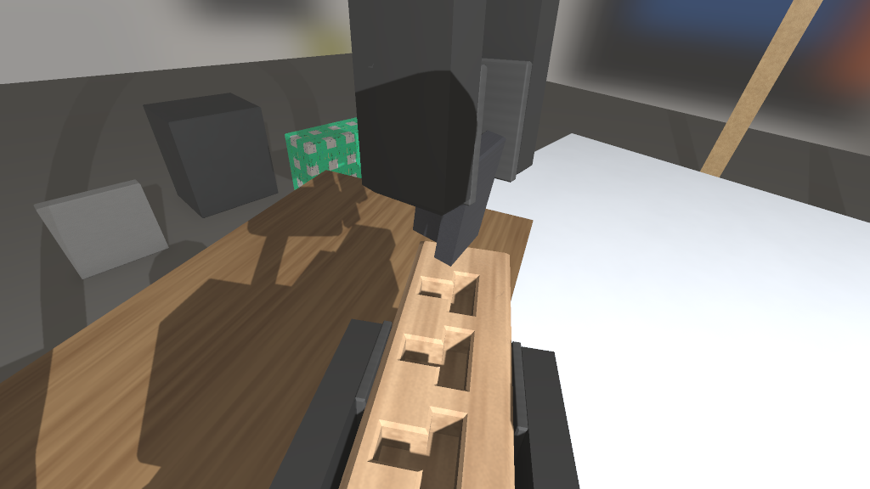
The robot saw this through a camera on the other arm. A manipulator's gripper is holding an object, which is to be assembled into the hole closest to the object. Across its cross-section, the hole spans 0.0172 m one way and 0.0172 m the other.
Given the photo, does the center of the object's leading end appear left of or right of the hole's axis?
left

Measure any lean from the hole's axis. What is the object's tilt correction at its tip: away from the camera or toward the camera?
The tip needs 8° toward the camera.

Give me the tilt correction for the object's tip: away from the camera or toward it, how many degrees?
Toward the camera, 8°

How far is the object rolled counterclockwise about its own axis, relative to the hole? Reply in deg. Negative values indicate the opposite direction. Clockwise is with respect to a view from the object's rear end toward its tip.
-22

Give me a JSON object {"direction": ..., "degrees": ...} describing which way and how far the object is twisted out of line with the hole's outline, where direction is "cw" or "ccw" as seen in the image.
{"direction": "cw", "degrees": 22}

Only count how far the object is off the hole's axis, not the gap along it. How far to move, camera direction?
1.5 mm away from the camera.

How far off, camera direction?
1.5 mm too close to the camera.

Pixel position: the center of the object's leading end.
(440, 238)

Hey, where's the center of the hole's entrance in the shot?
(447, 289)

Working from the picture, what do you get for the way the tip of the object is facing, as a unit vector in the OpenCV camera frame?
[-0.13, 0.71, 0.69]

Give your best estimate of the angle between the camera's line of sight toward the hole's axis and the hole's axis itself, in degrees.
47

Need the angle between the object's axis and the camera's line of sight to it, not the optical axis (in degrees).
47

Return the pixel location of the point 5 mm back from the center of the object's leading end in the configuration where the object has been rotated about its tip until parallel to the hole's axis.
(442, 223)

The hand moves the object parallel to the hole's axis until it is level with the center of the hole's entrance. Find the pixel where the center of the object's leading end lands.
(435, 291)

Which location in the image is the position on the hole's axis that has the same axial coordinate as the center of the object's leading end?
(454, 237)
